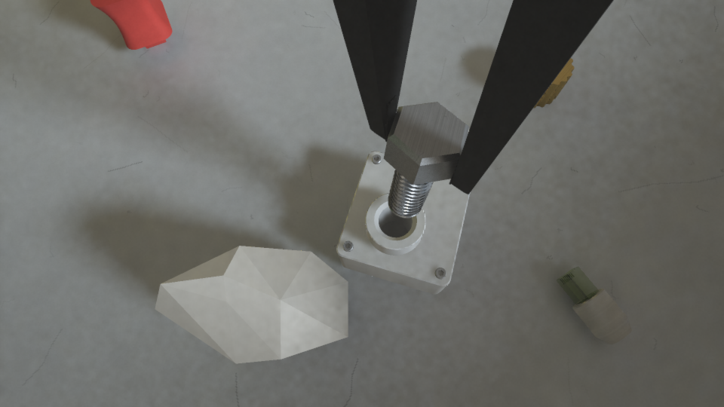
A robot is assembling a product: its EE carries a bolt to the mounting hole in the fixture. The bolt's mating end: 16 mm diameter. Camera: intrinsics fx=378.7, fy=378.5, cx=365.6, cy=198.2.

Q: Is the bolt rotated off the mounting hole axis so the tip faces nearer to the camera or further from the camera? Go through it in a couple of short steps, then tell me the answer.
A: Tip at [404, 203]
50 mm back along its center line: [429, 131]
If it were straight, that would be at [415, 147]
The difference has a component of 19.7 px further from the camera
At about 2.65 px/mm, that's 19.7 / 2.65 = 7.4 mm
Its rear end leans asin(7.4 / 50) = 9° that way, so its tip points nearer to the camera
Final answer: nearer
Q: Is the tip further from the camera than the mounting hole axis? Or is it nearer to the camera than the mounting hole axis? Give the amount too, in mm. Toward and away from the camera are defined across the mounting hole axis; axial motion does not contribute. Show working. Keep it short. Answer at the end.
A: Tip at [404, 203], mounting hole at [395, 219]
Gap along the axis ≈ 12.2 mm
Pushed straight in, it lands at [403, 212]
Its miss has a component of 8.6 px further from the camera
Scale that way ≈ 1.99 px/mm
Offset = 8.6 / 1.99 = 4.3 mm
Final answer: 4.3 mm further
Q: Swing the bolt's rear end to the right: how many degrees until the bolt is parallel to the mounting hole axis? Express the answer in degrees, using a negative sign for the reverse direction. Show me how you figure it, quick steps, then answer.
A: Tip at [404, 203]
50 mm back along its center line: [429, 131]
If it were straight, that would be at [415, 147]
The difference has a component of 12.0 px to the right
At about 3.08 px/mm, that's 12.0 / 3.08 = 3.9 mm
Its rear end leans asin(3.9 / 50) = 4° that way, so its tip points to the left
Final answer: -4
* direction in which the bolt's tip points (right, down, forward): [-0.08, 0.49, 0.87]
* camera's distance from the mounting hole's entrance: 18.0 cm
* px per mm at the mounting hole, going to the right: 2.1
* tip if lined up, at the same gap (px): [396, 211]
